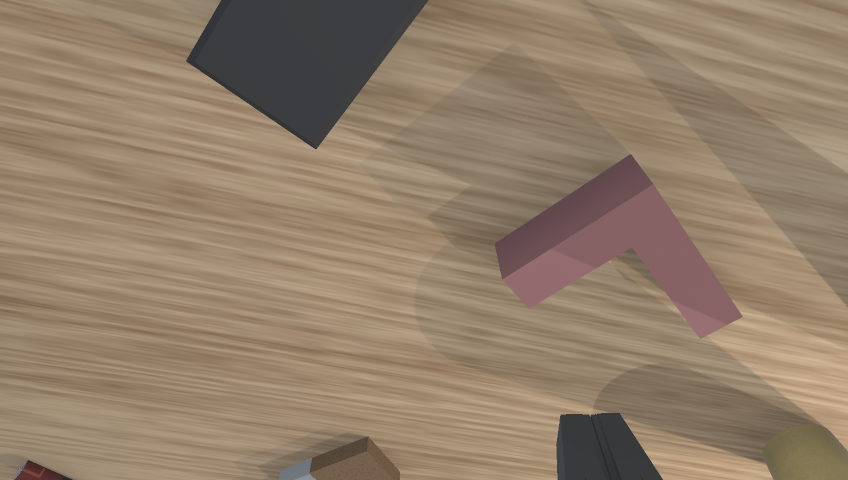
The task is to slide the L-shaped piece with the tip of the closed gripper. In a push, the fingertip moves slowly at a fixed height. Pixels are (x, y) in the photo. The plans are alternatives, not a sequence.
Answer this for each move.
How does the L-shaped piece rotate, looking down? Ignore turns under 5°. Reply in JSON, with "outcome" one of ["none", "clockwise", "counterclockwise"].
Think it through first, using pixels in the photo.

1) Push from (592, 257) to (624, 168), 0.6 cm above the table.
Center of mass: (626, 248)
Looking along the push, its line passes 1.1 cm left of the center of mass.
Pushing on the left turns it clockwise.
Answer: {"outcome": "clockwise"}

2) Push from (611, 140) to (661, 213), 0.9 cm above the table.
Center of mass: (626, 248)
Looking along the push, its line passes 2.3 cm left of the center of mass.
Pushing on the left turns it clockwise.
Answer: {"outcome": "clockwise"}

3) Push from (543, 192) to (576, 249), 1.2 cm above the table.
Center of mass: (626, 248)
Looking along the push, its line passes 2.2 cm right of the center of mass.
Pushing on the right turns it counterclockwise.
Answer: {"outcome": "counterclockwise"}

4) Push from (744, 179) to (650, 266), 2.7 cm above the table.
Center of mass: (626, 248)
Looking along the push, its line passes 1.0 cm left of the center of mass.
Pushing on the left turns it clockwise.
Answer: {"outcome": "clockwise"}

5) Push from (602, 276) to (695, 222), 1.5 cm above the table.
Center of mass: (626, 248)
Looking along the push, its line passes 0.9 cm right of the center of mass.
Pushing on the right turns it counterclockwise.
Answer: {"outcome": "counterclockwise"}

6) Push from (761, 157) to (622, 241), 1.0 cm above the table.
Center of mass: (626, 248)
The line of the push goes through the center of mass.
That leaves almost no lever to turn it.
Answer: {"outcome": "none"}
